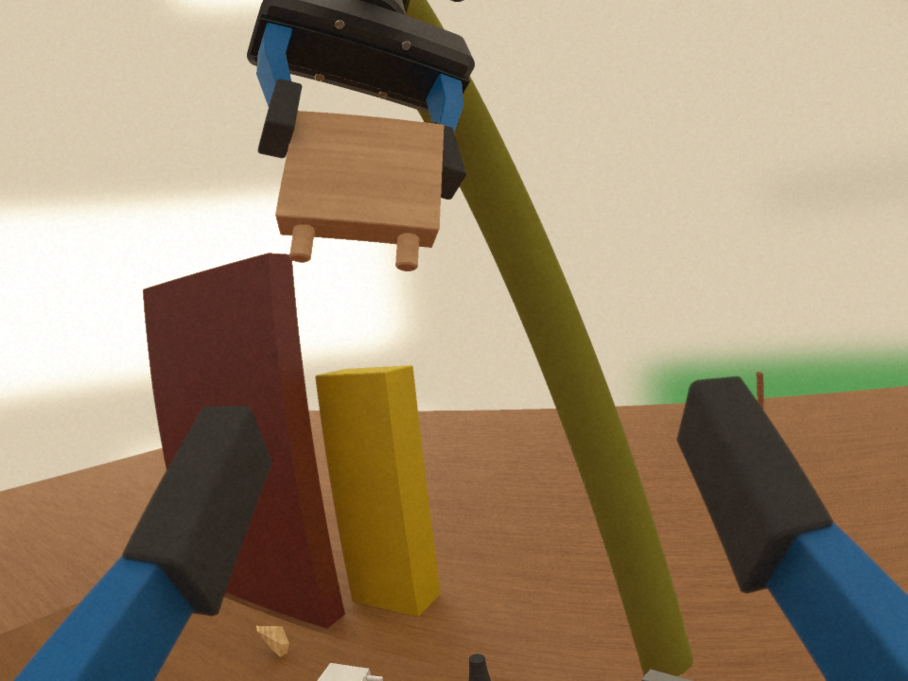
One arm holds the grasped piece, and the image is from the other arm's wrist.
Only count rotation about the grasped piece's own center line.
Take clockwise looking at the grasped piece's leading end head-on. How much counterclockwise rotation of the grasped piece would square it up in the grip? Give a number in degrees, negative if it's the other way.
-16
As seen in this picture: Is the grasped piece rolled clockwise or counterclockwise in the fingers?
counterclockwise
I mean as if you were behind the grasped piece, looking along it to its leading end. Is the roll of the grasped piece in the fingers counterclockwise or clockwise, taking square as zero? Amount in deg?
16° clockwise
